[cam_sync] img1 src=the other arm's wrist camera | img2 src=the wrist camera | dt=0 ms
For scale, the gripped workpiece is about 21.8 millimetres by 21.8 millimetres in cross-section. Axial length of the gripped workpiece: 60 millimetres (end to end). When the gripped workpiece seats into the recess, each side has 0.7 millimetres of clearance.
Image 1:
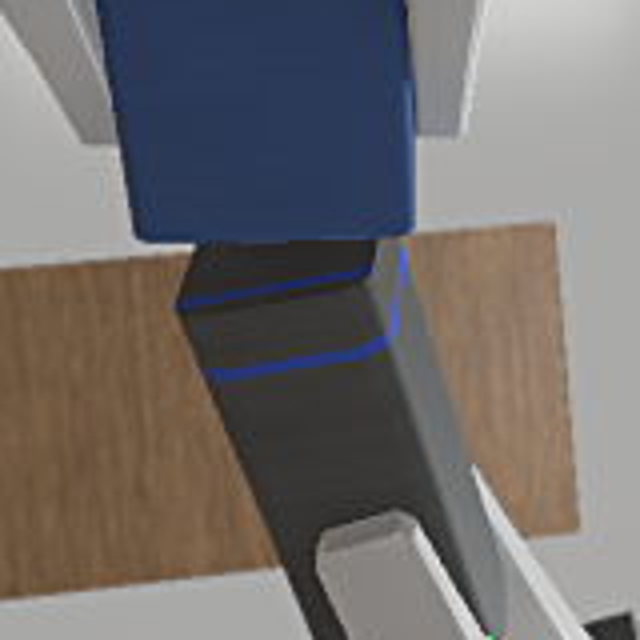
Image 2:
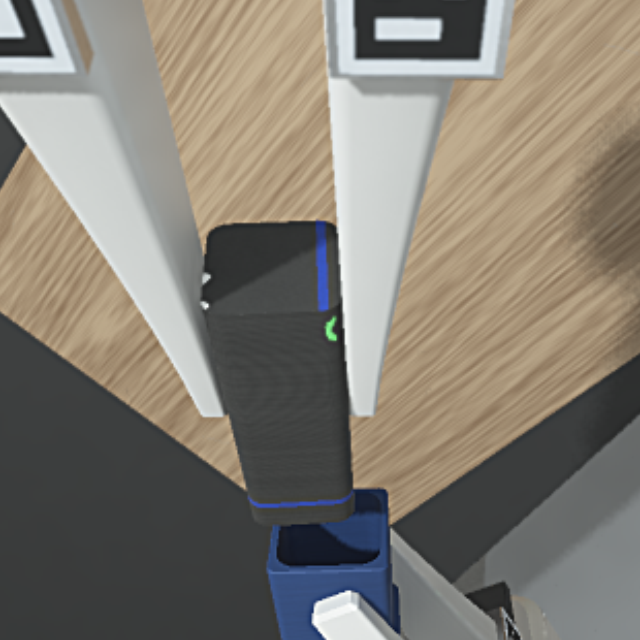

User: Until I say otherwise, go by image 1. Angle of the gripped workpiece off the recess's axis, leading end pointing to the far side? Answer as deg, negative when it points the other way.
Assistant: 4

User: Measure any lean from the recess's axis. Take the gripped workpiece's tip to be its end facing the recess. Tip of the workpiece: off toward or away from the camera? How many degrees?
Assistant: Away, 4°

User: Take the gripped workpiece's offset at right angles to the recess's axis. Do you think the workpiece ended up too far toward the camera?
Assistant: No

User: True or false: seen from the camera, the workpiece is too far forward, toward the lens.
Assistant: False

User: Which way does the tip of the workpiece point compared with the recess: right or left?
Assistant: Left

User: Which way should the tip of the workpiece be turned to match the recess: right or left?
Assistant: Right

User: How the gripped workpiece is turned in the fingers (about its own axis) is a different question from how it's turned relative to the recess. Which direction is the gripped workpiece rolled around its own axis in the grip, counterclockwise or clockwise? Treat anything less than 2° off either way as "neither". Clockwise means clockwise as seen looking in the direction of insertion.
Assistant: Counterclockwise
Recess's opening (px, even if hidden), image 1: (284, 168)
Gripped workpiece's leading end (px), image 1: (282, 247)
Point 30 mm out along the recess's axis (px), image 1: (305, 396)
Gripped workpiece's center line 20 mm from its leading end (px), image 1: (334, 390)
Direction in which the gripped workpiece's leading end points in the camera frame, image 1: [-0.23, -0.82, -0.52]
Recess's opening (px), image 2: (329, 527)
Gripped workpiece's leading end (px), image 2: (303, 482)
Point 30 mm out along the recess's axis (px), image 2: (316, 424)
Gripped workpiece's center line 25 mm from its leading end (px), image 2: (293, 408)
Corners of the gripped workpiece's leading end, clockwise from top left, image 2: (254, 445), (350, 440), (355, 521), (252, 527)
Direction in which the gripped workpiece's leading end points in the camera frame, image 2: [-0.01, 0.58, 0.81]
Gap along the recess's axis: 12.9 mm
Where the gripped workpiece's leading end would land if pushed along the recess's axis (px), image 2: (309, 523)
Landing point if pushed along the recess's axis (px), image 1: (272, 144)
